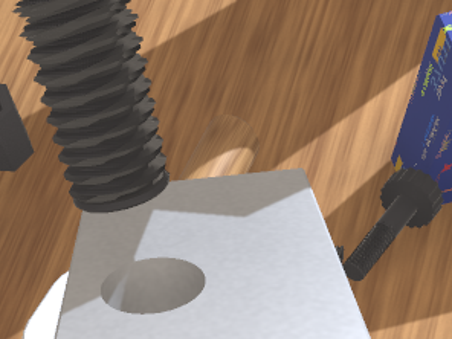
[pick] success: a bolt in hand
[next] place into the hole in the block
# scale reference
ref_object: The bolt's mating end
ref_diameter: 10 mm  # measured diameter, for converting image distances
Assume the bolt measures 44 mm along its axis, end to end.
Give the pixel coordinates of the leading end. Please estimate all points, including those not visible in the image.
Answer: (121, 192)

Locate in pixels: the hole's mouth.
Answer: (152, 284)

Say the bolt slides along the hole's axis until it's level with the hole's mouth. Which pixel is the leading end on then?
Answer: (132, 257)

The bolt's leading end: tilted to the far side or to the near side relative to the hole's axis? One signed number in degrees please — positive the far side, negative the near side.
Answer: -3

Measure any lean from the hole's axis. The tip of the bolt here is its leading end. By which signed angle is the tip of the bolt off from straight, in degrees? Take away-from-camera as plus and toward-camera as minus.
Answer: -3°

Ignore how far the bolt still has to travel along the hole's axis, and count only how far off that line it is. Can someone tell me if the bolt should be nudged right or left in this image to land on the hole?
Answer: It should be nudged right.

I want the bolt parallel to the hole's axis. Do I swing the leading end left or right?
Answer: left

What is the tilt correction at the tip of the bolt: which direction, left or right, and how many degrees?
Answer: Left, 5°

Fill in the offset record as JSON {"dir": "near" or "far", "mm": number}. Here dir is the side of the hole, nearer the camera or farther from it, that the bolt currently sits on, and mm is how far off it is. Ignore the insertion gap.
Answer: {"dir": "far", "mm": 6.0}
